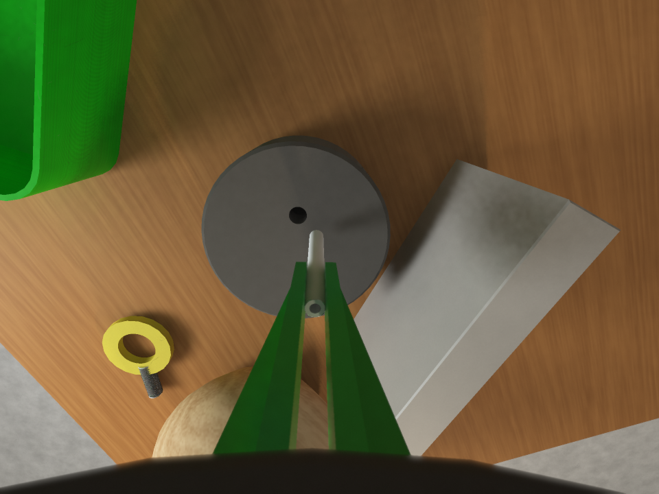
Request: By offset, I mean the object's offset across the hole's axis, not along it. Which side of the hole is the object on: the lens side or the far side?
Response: the far side

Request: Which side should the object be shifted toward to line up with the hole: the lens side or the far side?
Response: the lens side

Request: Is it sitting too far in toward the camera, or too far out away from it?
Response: Too far out away from it

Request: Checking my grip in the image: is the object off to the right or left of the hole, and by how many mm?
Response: Right, 9.7 mm
